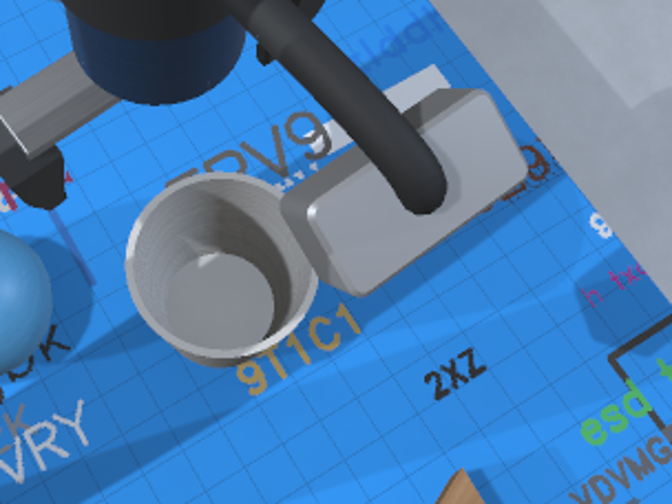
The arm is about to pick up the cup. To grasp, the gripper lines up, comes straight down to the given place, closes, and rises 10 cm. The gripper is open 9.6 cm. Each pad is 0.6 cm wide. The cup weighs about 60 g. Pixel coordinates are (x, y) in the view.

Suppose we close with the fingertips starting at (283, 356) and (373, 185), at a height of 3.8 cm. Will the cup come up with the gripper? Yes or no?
No
